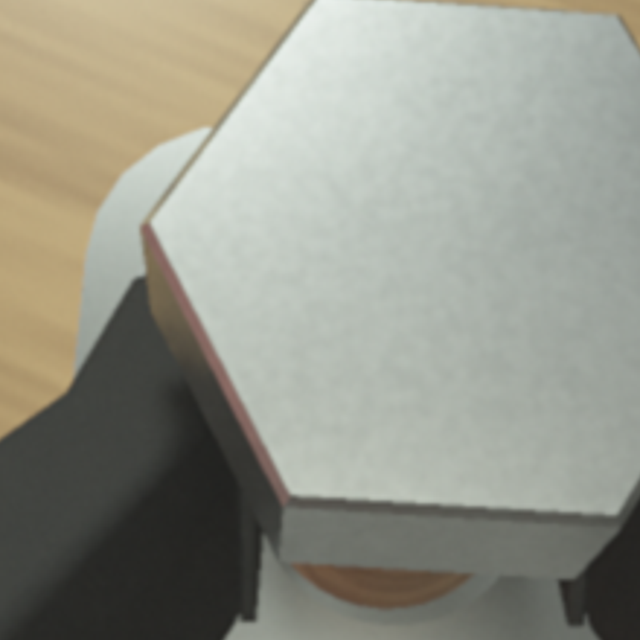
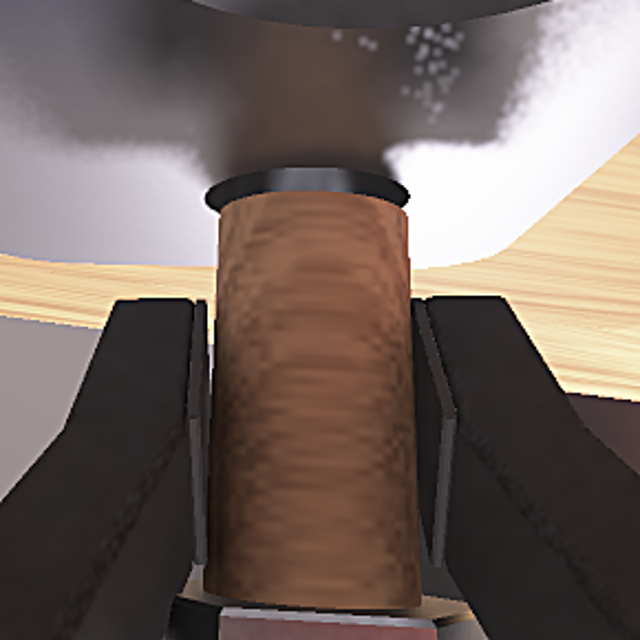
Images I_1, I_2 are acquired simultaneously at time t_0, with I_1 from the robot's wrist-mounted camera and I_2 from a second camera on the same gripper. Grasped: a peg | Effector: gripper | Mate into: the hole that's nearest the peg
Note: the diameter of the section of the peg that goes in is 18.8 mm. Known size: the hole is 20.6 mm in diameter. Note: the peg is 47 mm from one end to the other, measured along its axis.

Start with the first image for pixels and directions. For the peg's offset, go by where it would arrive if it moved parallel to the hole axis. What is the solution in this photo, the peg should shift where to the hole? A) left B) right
B
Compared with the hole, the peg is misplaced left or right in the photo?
Left
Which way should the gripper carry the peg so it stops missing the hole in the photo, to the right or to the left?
It should carry it to the right.
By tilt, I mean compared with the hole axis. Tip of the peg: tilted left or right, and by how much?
Left by 2°
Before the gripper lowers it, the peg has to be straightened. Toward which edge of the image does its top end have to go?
Left
